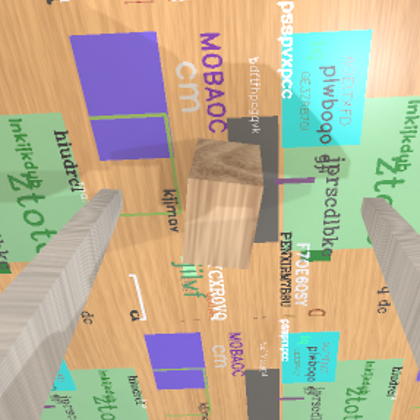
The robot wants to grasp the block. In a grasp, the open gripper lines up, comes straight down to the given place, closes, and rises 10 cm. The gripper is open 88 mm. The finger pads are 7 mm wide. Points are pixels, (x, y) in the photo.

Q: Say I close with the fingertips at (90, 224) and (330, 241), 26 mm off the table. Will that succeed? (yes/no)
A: yes
